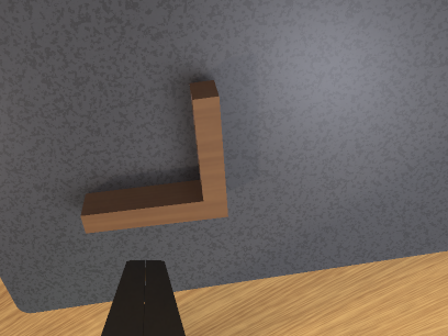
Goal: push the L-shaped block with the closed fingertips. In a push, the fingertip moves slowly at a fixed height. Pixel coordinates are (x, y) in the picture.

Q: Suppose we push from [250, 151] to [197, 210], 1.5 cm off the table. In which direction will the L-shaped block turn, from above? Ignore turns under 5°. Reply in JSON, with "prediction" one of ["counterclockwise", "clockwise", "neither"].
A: {"prediction": "clockwise"}
